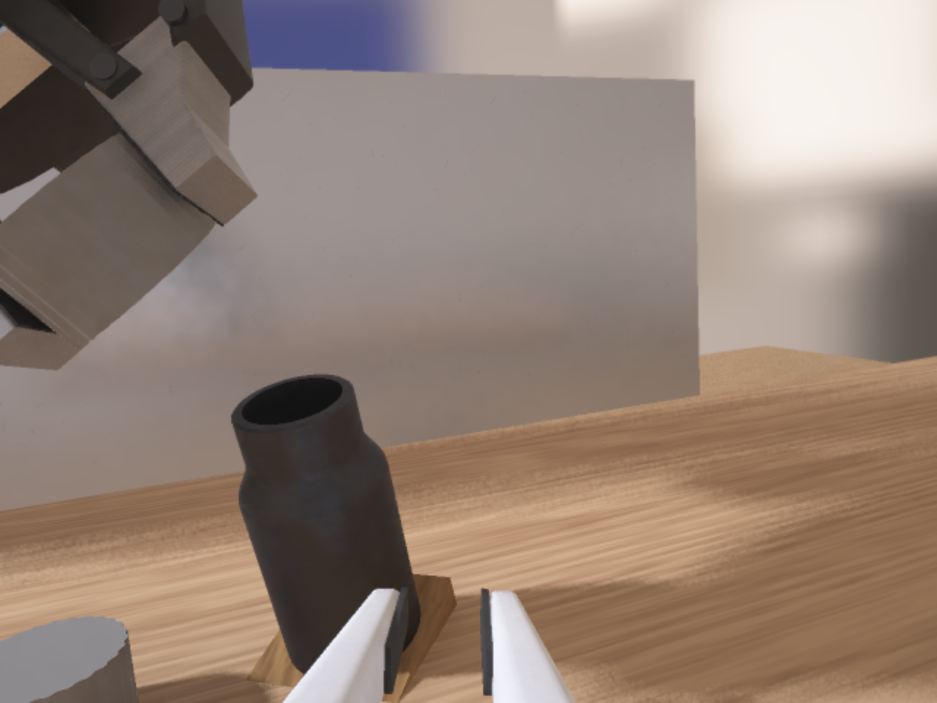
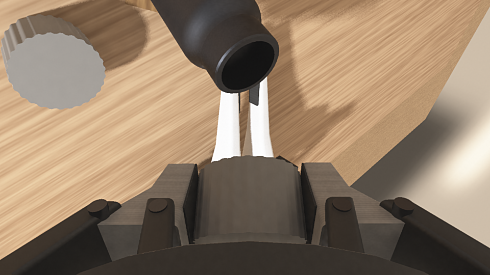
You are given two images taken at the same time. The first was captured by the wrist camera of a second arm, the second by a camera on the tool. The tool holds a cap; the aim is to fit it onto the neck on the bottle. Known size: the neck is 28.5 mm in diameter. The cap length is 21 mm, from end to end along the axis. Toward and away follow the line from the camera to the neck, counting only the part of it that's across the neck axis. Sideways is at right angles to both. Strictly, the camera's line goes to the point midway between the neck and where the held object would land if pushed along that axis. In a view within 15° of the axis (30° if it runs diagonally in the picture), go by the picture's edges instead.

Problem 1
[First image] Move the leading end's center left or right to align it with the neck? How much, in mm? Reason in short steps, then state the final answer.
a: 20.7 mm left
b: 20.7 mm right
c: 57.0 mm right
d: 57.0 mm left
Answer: Leading end at (147, 283), neck at (292, 399)
Gap along the axis ≈ 35.6 mm
Pushed straight on, it lands at (202, 443)
Its miss has a component of 98.9 px left
Scale that way ≈ 4.77 px/mm
Offset = 98.9 / 4.77 = 20.7 mm
Final answer: b
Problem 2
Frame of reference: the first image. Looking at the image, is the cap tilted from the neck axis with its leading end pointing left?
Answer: No
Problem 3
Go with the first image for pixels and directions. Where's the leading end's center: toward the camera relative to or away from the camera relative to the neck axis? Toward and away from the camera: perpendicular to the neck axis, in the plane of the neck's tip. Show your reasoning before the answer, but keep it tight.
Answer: The first image: leading end at (147, 283), neck at (292, 399)
The second image: leading end at (249, 177), neck at (248, 67)
Let g be the gap along the axis, d the offset away from the first image's camera, and s the offset to the right in the first image
s ≈ -20.7 mm
In the first image it looks 28.8 mm out along the axis: 0.92 g + 0.39 d + 0.03 s = 28.8
In the second image it looks 29.0 mm out along the axis: 0.8 g - 0.56 d + 0.21 s = 29.0
Solving: g = 35.6 mm, d = -8.6 mm
Final answer: Toward
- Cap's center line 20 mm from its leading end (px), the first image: (57, 201)
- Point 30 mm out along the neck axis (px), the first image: (258, 276)
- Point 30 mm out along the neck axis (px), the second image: (292, 125)
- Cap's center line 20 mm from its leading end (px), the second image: (249, 238)
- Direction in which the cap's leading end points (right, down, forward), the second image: [0.00, -0.87, 0.50]
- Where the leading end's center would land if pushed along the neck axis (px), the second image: (205, 103)
